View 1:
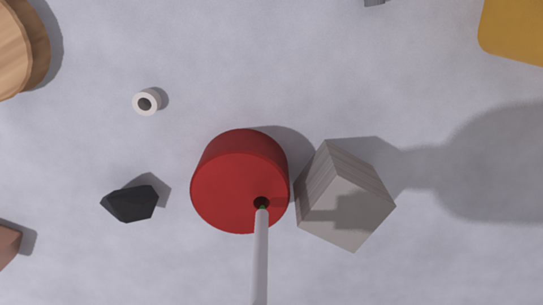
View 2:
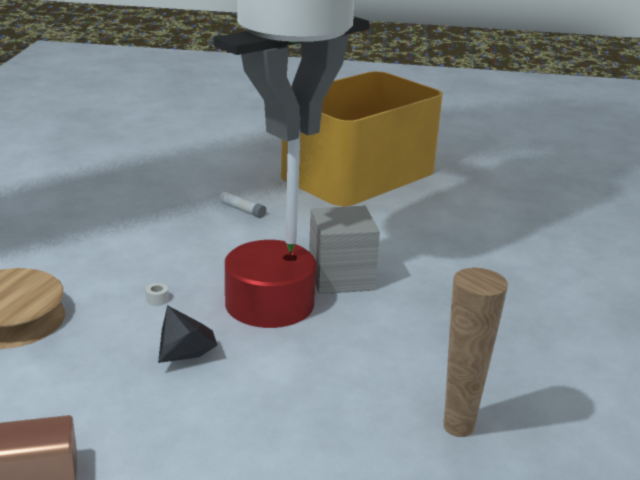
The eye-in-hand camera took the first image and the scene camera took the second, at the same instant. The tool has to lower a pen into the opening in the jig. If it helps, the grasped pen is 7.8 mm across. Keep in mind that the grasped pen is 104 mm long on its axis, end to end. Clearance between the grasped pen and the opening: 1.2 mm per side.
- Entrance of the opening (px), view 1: (261, 203)
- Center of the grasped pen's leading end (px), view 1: (262, 204)
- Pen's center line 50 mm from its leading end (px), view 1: (259, 265)
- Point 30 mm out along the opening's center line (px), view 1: (259, 235)
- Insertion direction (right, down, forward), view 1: [0.00, -0.42, 0.91]
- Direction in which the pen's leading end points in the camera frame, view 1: [0.00, -0.42, 0.91]
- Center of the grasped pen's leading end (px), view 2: (290, 254)
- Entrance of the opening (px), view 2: (290, 257)
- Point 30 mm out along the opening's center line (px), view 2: (291, 219)
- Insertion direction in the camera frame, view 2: [-0.04, 0.88, 0.47]
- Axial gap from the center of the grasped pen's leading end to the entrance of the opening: 2 mm
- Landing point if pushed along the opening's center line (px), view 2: (290, 256)
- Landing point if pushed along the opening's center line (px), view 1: (262, 202)
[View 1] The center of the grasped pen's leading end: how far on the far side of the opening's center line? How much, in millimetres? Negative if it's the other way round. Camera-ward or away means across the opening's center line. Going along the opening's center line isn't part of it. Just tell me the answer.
-1
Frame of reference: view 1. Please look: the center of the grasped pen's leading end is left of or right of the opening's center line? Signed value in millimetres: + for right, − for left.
1
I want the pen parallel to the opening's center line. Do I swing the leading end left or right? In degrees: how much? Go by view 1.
0°
